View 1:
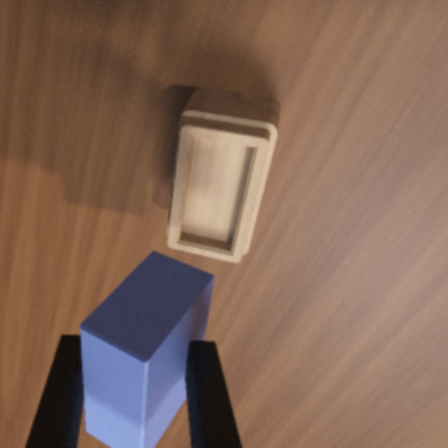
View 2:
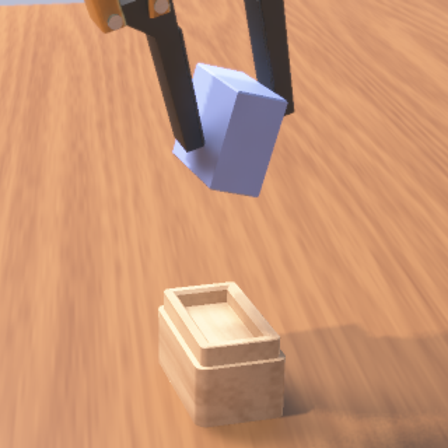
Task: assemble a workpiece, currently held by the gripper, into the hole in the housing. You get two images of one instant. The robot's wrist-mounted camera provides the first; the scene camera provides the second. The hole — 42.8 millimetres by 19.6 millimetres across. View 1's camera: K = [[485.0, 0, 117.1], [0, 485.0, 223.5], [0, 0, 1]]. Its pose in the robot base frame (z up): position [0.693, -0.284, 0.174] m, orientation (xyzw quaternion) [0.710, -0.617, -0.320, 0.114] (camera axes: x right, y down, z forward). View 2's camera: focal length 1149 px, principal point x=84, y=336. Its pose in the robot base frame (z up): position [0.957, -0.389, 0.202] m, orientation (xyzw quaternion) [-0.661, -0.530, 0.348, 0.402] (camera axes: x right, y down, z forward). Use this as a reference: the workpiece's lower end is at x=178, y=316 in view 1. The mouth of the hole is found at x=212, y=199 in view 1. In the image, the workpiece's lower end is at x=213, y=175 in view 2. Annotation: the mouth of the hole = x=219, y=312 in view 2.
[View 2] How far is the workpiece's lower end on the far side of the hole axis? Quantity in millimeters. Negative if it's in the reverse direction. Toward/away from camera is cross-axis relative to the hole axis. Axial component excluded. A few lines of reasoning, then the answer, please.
View 2: leading end at x=213, y=175, hole at x=219, y=312
View 1: leading end at x=178, y=316, hole at x=212, y=199
Let g be the gap along the axis, d the offset away from view 2's camera, and s the offset to the right in view 2
s ≈ -2.9 mm
In view 2 it looks 47.5 mm out along the axis: 0.91 g + 0.42 d = 47.5
In view 1 it looks 34.7 mm out along the axis: 0.54 g + 0.82 d - 0.17 s = 34.7
Solving: g = 47.3 mm, d = 10.5 mm
Answer: 10.5
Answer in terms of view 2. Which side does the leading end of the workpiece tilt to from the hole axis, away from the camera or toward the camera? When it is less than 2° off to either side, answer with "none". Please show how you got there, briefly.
If it were straight, the workpiece would be seen about 72° from end-on
It's seen about 77° from end-on
Its back end leans 77 - 72 = 5° away from the camera, so its leading end points toward the camera
Answer: Toward
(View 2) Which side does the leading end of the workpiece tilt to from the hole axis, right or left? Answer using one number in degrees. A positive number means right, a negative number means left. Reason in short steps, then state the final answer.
Leading end at x=213, y=175
30 mm back along its center line: x=238, y=90
If it were straight, that would be at x=214, y=89
The difference has a component of 23.4 px right
At about 3.0 px/mm, that's 23.4 / 3.0 = 7.8 mm
Its back end leans asin(7.8 / 30) = 15° that way, so its leading end points left
Answer: -15
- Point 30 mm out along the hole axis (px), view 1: x=196, y=251
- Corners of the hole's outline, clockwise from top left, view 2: x=176, y=292, x=227, y=286, x=265, y=334, x=210, y=341
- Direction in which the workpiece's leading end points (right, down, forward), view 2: [-0.23, 0.90, 0.38]
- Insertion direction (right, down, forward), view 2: [0.03, 0.90, 0.43]
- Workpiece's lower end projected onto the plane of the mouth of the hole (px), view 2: x=211, y=300
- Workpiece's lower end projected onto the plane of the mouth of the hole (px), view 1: x=206, y=224
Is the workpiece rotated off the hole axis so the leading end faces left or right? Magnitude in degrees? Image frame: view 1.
Right, 16°
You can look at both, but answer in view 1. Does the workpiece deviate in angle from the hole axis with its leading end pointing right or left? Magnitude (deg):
Right, 16°
